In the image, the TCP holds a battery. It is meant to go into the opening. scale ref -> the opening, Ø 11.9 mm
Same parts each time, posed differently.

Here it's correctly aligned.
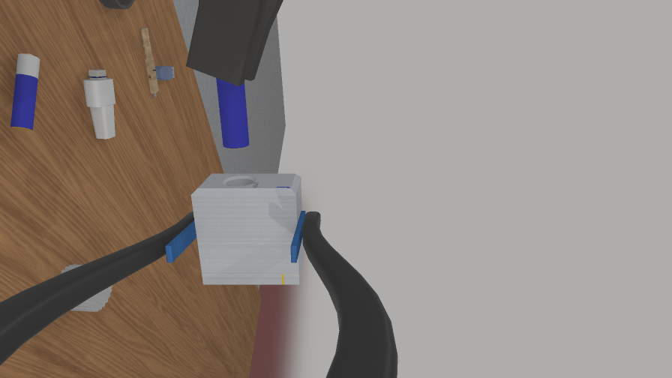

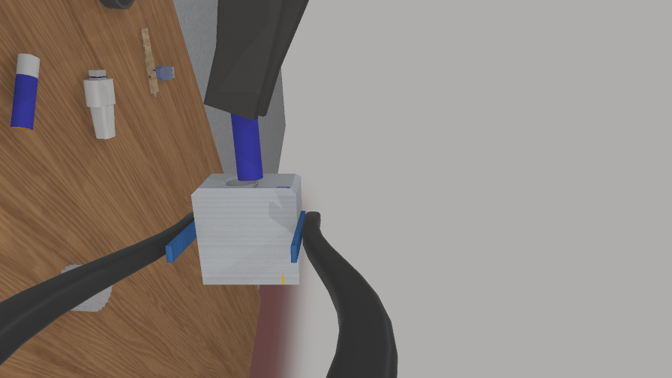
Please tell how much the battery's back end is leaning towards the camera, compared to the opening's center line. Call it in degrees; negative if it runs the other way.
-6
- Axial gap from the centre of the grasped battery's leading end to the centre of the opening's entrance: 1 mm

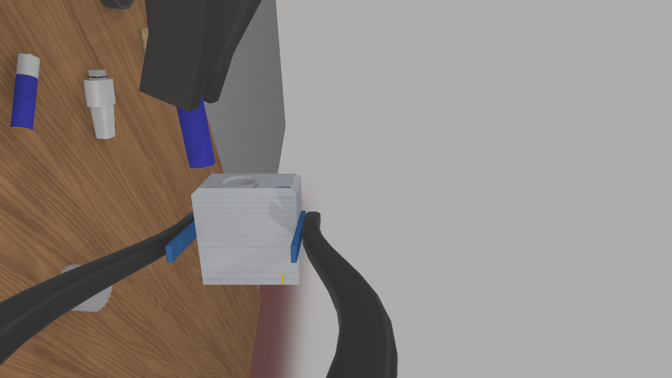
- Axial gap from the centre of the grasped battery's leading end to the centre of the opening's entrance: 7 mm

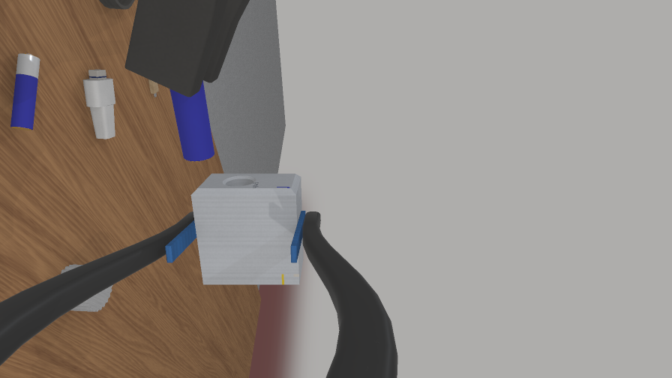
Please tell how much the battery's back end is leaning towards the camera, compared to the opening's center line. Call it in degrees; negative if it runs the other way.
8
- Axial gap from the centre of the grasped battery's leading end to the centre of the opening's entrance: 17 mm

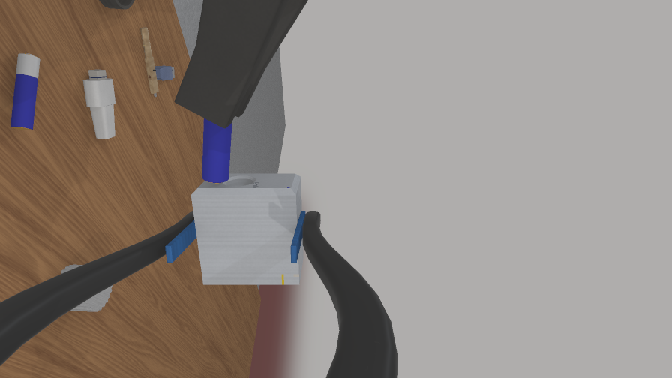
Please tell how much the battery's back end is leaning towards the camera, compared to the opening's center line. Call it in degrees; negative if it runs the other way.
4
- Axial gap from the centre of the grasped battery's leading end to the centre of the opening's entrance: 3 mm

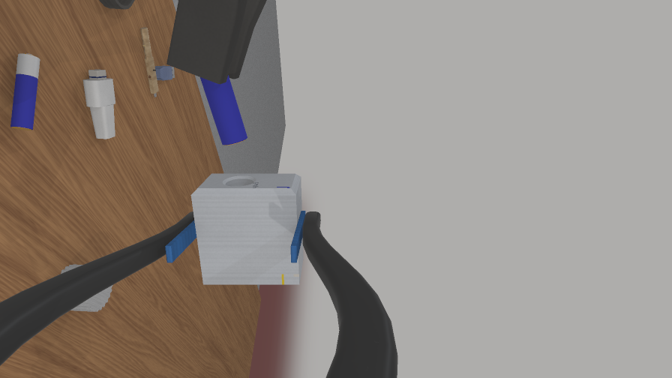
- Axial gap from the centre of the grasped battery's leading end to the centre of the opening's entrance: 17 mm
